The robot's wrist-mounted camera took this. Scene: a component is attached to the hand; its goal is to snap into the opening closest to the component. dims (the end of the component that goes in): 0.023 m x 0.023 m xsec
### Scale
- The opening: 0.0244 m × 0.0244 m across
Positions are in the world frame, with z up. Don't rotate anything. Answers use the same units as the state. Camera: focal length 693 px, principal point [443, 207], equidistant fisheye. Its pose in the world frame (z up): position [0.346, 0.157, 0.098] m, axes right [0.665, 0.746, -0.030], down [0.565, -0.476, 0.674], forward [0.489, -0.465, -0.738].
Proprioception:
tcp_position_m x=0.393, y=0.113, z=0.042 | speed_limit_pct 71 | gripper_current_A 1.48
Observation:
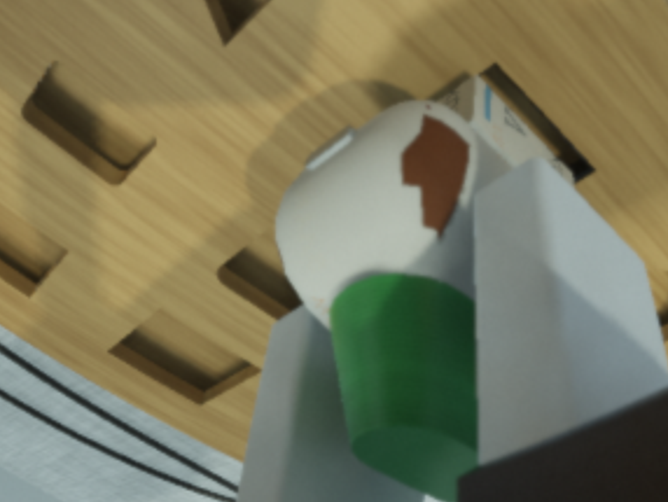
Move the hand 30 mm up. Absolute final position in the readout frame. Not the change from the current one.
x=0.393, y=0.113, z=0.072
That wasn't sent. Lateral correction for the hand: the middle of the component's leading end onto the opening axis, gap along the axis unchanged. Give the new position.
x=0.396, y=0.114, z=0.042
